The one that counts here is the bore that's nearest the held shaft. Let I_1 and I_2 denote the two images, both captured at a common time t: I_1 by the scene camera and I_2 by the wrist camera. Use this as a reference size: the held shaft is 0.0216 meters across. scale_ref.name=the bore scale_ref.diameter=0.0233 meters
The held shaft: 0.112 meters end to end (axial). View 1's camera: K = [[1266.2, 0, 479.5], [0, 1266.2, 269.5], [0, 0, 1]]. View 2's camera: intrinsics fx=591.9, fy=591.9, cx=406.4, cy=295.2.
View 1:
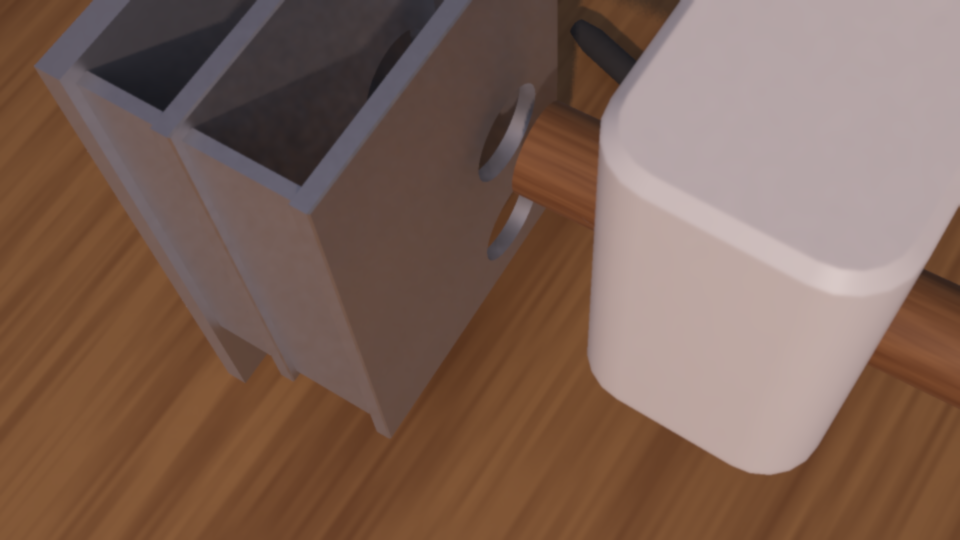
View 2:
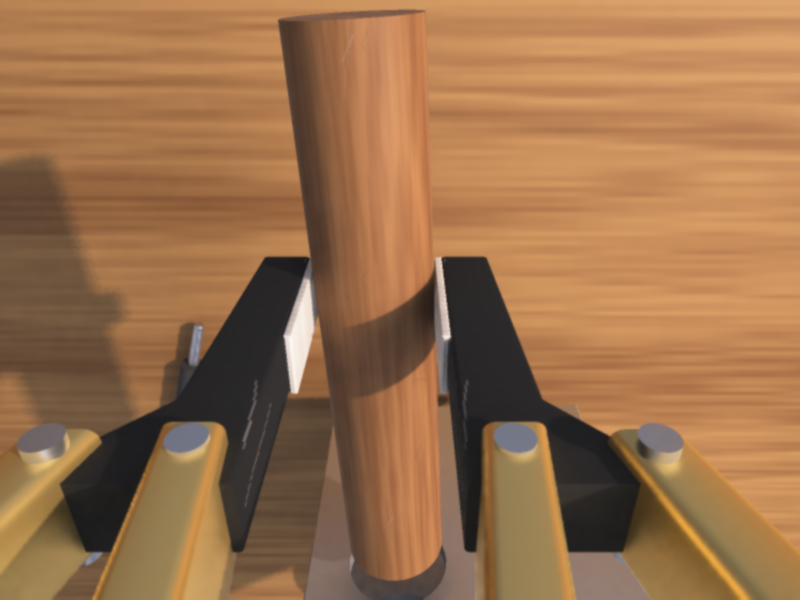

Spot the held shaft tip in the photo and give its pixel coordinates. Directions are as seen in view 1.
(537, 147)

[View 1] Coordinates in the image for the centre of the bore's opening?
(507, 133)

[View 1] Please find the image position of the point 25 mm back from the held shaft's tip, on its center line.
(642, 197)

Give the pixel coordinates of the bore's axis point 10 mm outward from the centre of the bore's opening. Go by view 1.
(547, 153)

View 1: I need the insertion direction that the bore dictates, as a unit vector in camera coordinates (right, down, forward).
[-0.85, -0.46, 0.27]

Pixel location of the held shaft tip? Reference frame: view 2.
(395, 539)

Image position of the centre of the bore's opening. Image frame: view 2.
(398, 560)

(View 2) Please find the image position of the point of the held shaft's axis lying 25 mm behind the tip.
(389, 460)

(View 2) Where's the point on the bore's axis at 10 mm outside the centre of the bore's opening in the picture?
(396, 532)

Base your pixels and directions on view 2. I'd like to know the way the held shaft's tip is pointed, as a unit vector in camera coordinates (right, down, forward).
[0.05, 0.88, 0.47]

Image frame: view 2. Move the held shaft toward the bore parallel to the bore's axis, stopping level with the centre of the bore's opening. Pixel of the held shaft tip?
(396, 560)

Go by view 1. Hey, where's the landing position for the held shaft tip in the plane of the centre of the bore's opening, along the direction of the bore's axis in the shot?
(508, 132)

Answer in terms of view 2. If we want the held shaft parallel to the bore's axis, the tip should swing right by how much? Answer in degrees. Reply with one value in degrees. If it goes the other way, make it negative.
-1

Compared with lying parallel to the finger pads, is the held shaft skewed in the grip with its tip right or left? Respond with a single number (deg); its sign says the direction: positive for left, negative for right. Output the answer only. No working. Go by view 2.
-3

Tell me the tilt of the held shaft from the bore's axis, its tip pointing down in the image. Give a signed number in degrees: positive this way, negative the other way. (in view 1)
1
